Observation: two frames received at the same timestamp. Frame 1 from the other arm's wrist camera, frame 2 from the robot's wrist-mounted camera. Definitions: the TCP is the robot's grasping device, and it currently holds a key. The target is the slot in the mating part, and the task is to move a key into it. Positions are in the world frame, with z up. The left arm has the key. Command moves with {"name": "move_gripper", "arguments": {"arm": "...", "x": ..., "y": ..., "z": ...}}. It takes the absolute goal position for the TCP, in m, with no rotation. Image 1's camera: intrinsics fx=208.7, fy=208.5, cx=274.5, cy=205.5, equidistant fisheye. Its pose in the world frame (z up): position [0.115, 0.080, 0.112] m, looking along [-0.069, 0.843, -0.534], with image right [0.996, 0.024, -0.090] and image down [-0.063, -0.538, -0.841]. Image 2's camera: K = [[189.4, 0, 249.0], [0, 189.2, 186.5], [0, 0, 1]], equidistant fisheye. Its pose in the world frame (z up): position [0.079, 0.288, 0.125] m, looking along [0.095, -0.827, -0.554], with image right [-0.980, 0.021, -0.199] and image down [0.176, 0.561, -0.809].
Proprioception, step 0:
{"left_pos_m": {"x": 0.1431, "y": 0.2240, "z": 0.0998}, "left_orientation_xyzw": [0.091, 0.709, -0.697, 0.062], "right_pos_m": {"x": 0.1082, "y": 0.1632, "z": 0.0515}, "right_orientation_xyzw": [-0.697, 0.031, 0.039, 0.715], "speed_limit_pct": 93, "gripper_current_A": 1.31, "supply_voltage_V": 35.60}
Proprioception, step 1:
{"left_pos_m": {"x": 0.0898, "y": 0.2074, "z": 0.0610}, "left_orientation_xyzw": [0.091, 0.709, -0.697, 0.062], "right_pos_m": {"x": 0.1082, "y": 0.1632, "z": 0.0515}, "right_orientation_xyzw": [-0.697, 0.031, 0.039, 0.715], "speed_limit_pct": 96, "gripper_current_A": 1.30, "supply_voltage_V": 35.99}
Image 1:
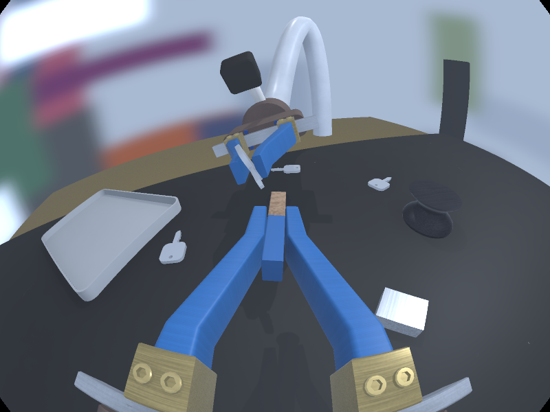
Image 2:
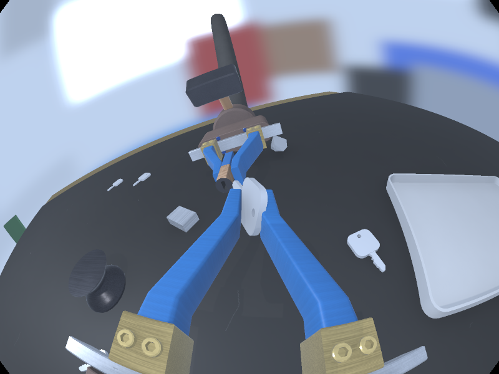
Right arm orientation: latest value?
[-0.697, 0.031, 0.039, 0.715]
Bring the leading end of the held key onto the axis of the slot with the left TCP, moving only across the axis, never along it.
{"name": "move_gripper", "arguments": {"arm": "left", "x": 0.0991, "y": 0.2071, "z": 0.0562}}
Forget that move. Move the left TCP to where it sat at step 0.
{"name": "move_gripper", "arguments": {"arm": "left", "x": 0.1431, "y": 0.2240, "z": 0.0998}}
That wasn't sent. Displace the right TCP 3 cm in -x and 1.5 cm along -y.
{"name": "move_gripper", "arguments": {"arm": "right", "x": 0.0782, "y": 0.1482, "z": 0.0515}}
